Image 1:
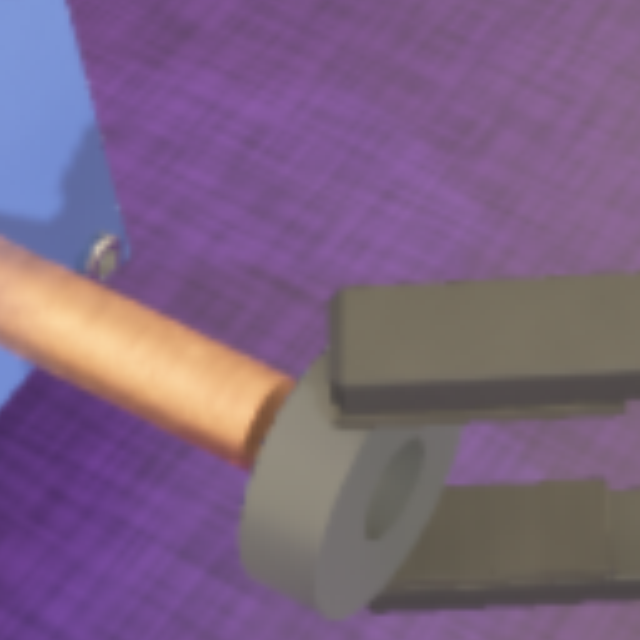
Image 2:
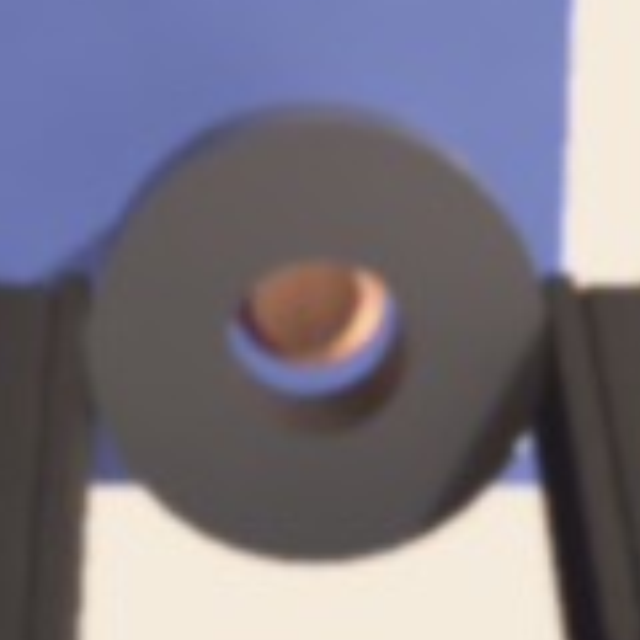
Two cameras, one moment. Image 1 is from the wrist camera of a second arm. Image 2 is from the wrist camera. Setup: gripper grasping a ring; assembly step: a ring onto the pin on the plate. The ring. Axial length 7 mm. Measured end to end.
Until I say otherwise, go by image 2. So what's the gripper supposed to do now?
It's lined up and straight, so guide it straight on.
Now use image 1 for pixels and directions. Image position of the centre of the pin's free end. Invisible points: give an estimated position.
(283, 431)
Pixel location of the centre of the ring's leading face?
(318, 451)
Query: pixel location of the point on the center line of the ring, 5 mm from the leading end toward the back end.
(370, 477)
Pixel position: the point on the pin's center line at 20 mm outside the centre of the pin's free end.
(498, 538)
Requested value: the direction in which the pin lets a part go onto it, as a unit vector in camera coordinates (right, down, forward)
[-0.86, -0.40, 0.32]
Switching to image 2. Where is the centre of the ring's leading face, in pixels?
(309, 311)
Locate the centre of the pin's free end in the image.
(307, 298)
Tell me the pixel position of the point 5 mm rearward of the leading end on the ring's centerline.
(315, 337)
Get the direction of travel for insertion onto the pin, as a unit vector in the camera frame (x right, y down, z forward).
[0.00, -0.21, 0.98]
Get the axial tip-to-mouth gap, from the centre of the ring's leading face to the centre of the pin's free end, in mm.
3.5 mm
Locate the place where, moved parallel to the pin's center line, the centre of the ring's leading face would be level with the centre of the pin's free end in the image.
(306, 295)
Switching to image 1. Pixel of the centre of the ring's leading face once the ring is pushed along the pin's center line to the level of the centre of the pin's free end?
(282, 433)
